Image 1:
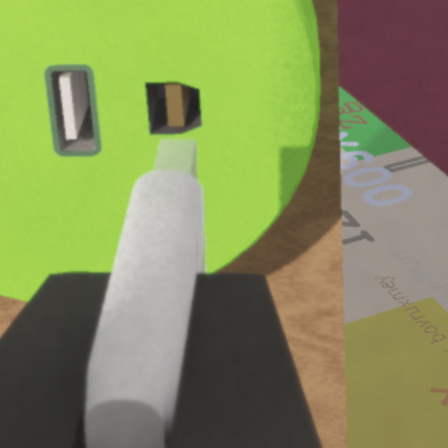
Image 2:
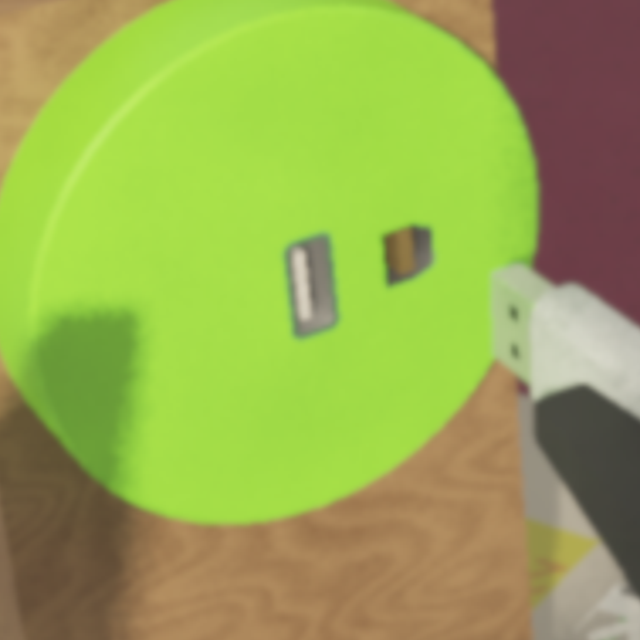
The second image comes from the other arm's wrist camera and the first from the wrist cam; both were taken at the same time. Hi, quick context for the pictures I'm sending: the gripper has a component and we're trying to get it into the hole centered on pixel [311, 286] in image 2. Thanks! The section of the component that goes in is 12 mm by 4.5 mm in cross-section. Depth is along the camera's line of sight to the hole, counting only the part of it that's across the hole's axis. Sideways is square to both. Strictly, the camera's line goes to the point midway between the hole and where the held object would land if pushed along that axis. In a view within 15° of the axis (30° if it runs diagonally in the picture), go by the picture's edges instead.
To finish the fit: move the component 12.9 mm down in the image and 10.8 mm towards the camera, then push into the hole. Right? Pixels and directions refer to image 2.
Not yet. Turn the component 2 deg counterclockwise, as seen from its back end. Then make that move, and guide it straight in.
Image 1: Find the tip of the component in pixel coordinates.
(179, 181)
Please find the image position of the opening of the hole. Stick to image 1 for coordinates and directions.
(73, 111)
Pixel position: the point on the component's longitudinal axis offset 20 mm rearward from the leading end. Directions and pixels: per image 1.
(163, 270)
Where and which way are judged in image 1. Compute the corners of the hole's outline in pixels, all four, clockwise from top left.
(50, 70), (86, 69), (95, 150), (60, 151)
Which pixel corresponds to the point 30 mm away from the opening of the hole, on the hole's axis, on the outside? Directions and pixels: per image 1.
(29, 223)
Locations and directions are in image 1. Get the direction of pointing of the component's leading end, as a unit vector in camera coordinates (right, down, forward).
[0.00, -0.39, 0.92]
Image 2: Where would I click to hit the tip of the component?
(506, 309)
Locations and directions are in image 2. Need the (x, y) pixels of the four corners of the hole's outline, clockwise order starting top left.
(289, 249), (325, 237), (333, 322), (298, 335)
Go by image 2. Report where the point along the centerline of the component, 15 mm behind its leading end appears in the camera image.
(570, 357)
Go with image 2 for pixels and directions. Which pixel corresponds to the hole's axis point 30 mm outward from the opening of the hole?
(427, 383)
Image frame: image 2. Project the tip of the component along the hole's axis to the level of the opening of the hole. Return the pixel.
(426, 249)
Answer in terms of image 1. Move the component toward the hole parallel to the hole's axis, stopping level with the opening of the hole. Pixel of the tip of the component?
(193, 109)
